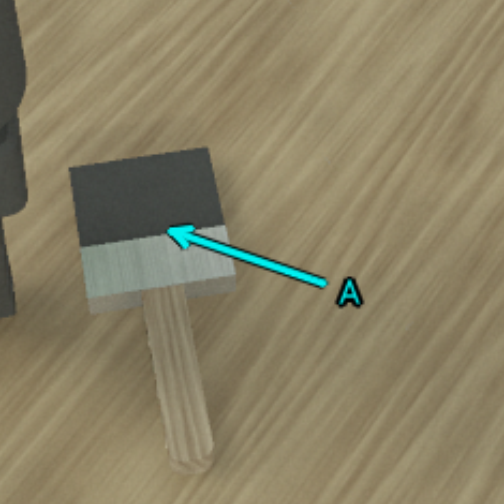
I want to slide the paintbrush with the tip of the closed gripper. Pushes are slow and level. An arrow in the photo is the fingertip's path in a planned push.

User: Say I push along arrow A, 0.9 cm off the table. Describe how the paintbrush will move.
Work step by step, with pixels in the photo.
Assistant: The push goes from [323, 283] to [172, 231].
In the photo, it goes mostly left.
The center of mass is at [158, 272].
The push's line passes above the center of mass.
Pushing left, above the center of mass, turns it counterclockwise.
Answer: It slides, and turns counterclockwise by about 15° (seen from above).
